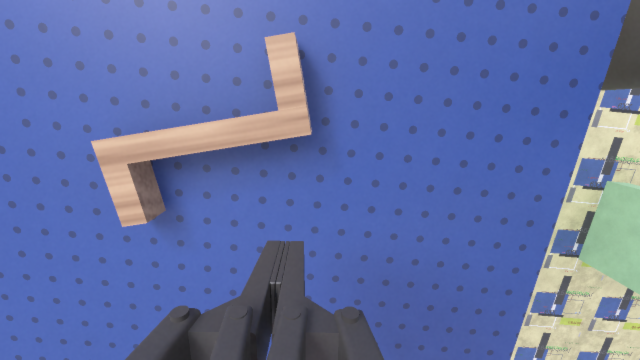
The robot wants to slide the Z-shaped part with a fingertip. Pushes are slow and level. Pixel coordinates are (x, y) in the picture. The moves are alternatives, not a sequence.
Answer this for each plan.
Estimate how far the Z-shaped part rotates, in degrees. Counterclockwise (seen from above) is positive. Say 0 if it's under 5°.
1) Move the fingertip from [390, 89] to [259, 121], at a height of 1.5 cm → 0
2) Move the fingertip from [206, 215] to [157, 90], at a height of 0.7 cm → -34
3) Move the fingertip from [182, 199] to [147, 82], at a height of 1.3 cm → -37
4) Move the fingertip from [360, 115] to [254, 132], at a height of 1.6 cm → 0
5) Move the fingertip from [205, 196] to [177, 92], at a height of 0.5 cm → -31
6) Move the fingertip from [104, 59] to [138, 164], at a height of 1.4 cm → 19
